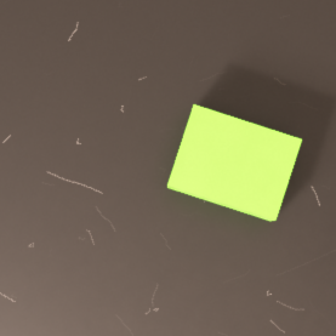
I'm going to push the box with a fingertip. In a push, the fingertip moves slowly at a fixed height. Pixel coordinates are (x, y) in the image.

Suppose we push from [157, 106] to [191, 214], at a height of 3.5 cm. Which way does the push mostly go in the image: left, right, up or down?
down

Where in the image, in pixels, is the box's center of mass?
[233, 164]

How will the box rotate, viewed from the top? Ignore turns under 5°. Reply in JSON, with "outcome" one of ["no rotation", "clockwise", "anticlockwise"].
{"outcome": "anticlockwise"}
